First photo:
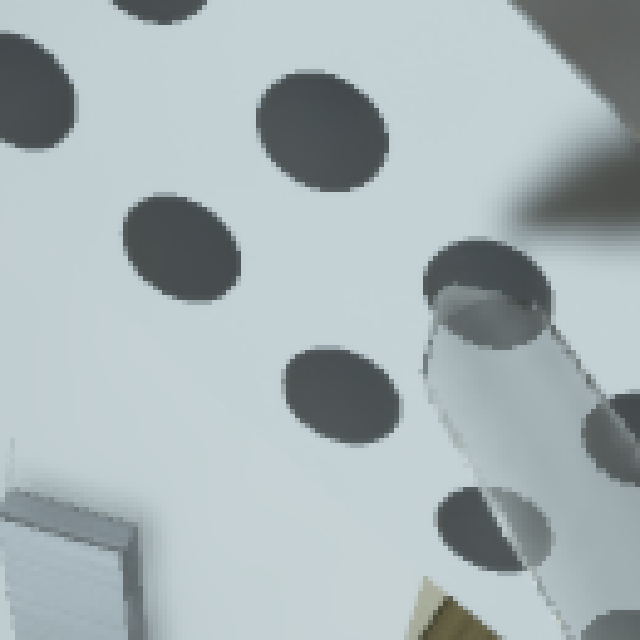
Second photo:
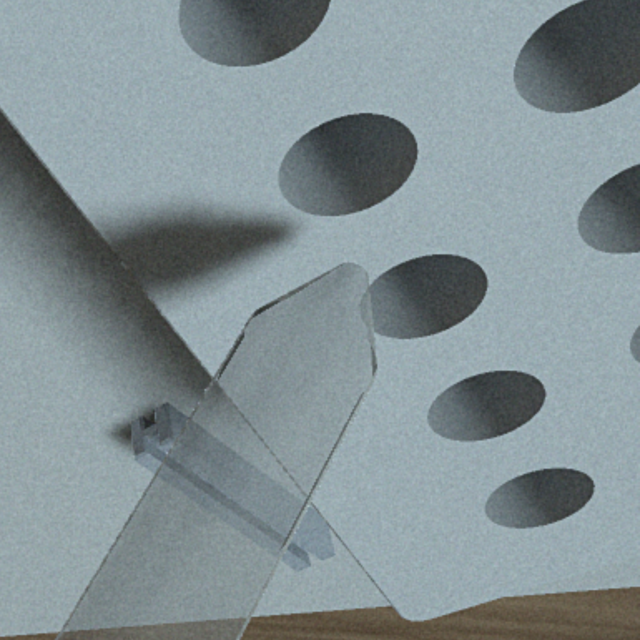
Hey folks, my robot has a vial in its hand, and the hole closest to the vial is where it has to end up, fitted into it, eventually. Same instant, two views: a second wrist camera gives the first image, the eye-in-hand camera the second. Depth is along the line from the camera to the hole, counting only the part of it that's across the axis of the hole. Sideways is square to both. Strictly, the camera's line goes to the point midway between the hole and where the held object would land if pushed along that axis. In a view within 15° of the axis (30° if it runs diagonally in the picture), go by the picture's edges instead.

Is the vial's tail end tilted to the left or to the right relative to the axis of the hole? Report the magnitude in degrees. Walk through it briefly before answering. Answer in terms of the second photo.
Leading end at [352, 274]
30 mm back along its center line: [212, 525]
If it were straight, that would be at [446, 566]
The difference has a component of 208.4 px to the left
At about 13.93 px/mm, that's 208.4 / 13.93 = 15.0 mm
Its tail end leans asin(15.0 / 30) = 30° that way, so its leading end points to the right
Final answer: left, 30°
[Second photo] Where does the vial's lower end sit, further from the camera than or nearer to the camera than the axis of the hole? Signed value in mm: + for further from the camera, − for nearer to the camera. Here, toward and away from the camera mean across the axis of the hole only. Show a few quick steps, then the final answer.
The second photo: leading end at [352, 274], hole at [347, 166]
The first photo: leading end at [453, 299], hole at [488, 295]
Let g be the gap along the axis, d the offset away from the second photo's camera, and s the offset to the right in the second photo
s ≈ -2.4 mm
In the second photo it looks 9.0 mm out along the axis: 0.7 g + 0.71 d + 0.01 s = 9.0
In the first photo it looks 1.4 mm out along the axis: 0.64 g - 0.45 d + 0.62 s = 1.4
Solving: g = 7.9 mm, d = 4.9 mm
Final answer: 4.9
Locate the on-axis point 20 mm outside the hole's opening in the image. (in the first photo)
[430, 451]
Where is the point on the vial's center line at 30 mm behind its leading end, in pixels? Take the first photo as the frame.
[585, 509]
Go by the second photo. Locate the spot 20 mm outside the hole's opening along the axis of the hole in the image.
[405, 336]
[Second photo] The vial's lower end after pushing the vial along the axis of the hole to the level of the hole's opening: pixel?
[332, 212]
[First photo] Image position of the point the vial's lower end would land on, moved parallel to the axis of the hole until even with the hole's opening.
[475, 243]
